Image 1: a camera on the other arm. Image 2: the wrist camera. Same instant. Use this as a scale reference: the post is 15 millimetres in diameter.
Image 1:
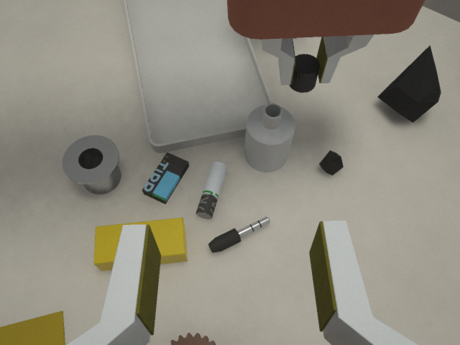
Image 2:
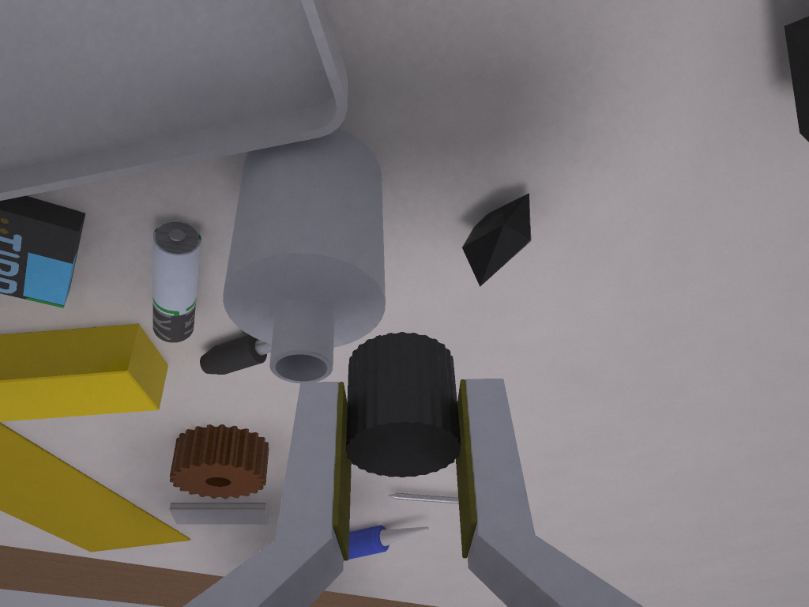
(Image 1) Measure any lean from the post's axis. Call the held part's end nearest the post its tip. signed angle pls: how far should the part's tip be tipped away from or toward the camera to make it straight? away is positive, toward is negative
+3°
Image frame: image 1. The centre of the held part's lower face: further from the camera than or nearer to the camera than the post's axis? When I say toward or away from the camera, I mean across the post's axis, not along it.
Further
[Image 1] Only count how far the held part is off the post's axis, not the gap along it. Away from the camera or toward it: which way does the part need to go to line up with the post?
toward
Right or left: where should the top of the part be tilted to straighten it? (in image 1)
right
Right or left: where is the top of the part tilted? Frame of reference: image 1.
left
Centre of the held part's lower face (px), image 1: [301, 82]
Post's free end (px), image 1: [273, 110]
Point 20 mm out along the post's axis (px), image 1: [275, 94]
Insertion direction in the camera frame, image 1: [-0.01, 0.46, 0.89]
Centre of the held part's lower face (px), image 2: [401, 364]
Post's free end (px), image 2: [301, 368]
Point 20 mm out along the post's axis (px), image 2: [296, 446]
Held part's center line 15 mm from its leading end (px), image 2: [403, 429]
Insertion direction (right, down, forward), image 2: [-0.04, -0.80, 0.60]
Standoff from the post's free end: 11 mm
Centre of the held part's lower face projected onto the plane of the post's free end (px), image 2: [399, 320]
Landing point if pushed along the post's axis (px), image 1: [299, 91]
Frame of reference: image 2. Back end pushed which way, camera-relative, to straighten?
Away from the camera.
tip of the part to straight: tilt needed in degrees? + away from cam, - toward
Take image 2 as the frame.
-4°
